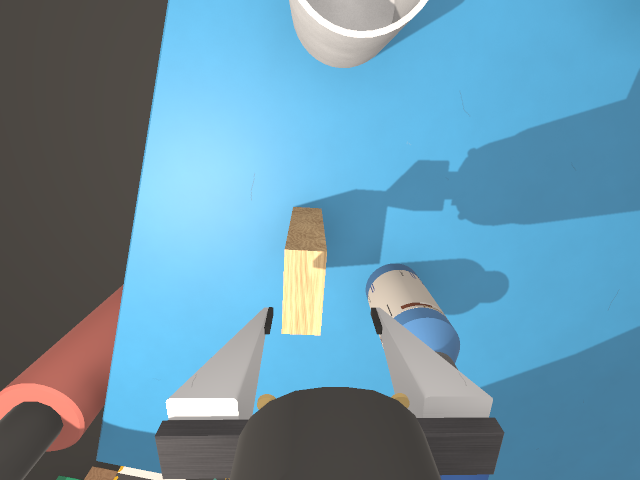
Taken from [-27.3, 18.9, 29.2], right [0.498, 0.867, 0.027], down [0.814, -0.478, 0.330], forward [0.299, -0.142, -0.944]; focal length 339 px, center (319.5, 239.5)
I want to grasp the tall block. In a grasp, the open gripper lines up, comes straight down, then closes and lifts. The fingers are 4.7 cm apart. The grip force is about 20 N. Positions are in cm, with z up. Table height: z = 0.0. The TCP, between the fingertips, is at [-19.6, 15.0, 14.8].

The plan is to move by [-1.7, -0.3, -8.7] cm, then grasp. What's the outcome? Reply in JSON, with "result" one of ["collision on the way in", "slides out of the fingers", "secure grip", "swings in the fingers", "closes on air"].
{"result": "secure grip"}

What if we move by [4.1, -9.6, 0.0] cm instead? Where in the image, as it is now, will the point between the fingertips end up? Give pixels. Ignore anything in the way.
[210, 441]

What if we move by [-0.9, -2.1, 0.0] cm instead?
[276, 315]

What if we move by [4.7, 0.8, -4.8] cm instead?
[366, 321]

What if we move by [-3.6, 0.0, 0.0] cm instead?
[283, 250]

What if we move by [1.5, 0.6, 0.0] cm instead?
[347, 327]

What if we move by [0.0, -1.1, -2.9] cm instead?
[303, 292]

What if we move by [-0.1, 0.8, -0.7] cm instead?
[334, 294]

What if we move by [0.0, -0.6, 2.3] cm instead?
[312, 345]
